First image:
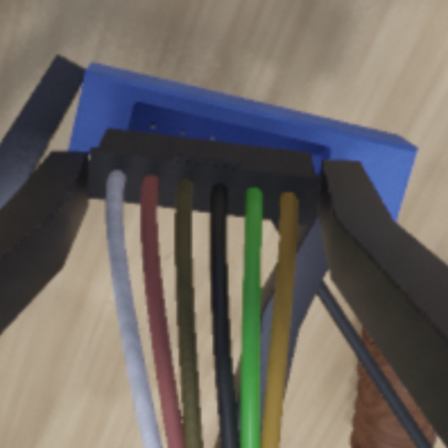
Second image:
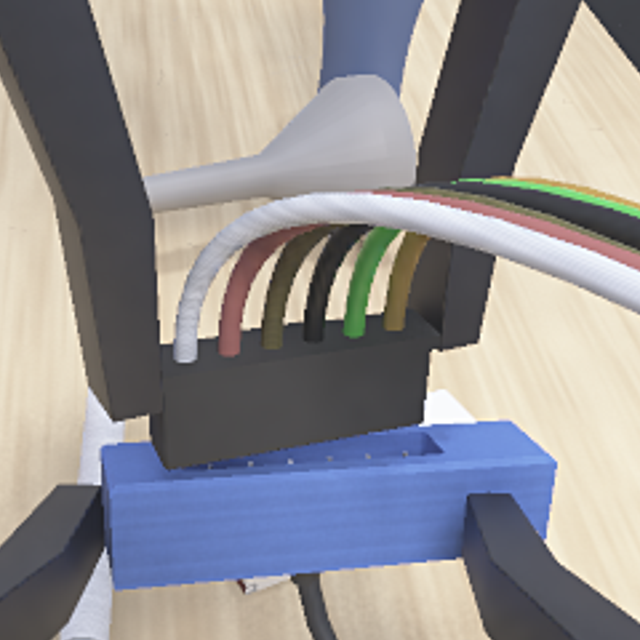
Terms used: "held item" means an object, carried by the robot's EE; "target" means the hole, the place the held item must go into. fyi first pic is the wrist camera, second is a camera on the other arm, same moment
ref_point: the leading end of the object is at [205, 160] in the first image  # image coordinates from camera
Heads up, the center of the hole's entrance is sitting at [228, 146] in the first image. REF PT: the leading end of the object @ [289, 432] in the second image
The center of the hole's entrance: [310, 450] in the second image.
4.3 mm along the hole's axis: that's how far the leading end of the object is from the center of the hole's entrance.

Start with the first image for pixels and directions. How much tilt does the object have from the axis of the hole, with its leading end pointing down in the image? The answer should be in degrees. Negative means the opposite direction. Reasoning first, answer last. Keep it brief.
Leading end at [205, 160]
10 mm back along its center line: [203, 179]
If it were straight, that would be at [208, 171]
The difference has a component of 8.1 px down in the image
At about 5.46 px/mm, that's 8.1 / 5.46 = 1.5 mm
Its rear end leans asin(1.5 / 10) = 9° that way, so its leading end points up in the image
So: -9
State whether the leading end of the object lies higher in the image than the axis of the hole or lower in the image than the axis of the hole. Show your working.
Leading end at [205, 160], hole at [228, 146]
Gap along the axis ≈ 4.3 mm
Pushed straight in, it lands at [204, 156]
Its miss has a component of 9.9 px down in the image
Scale that way ≈ 5.07 px/mm
Offset = 9.9 / 5.07 = 2.0 mm
So: lower
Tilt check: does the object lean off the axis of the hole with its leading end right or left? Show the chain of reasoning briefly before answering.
Leading end at [205, 160]
10 mm back along its center line: [203, 179]
If it were straight, that would be at [208, 171]
The difference has a component of 4.7 px left
At about 5.6 px/mm, that's 4.7 / 5.6 = 0.8 mm
Its rear end leans asin(0.8 / 10) = 5° that way, so its leading end points right
So: right
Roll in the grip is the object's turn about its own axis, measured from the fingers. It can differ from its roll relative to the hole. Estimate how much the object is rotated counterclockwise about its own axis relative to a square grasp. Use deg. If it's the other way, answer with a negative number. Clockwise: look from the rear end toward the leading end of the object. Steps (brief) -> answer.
Across its leading end, its midline runs from [103, 148] to [308, 173]
Square in the fingers, that would run from [103, 157] to [309, 164]
So it's rolled about 5° clockwise
So: -5
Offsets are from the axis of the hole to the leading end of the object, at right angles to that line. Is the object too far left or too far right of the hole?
left
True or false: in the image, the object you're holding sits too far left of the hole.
True
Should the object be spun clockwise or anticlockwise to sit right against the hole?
clockwise
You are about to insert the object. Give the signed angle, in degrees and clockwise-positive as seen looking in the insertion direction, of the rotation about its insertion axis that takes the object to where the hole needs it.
+7°
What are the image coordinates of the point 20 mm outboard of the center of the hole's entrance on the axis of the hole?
[236, 167]
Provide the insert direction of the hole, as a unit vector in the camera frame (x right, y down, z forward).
[0.00, -0.20, 0.98]
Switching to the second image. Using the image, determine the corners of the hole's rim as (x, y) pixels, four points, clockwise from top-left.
[173, 447], [425, 431], [446, 453], [182, 471]
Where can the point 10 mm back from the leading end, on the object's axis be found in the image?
[291, 370]
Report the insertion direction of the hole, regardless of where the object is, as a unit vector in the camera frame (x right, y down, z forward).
[-0.04, 0.90, 0.44]
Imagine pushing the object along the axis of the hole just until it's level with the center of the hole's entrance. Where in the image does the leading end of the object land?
[288, 460]
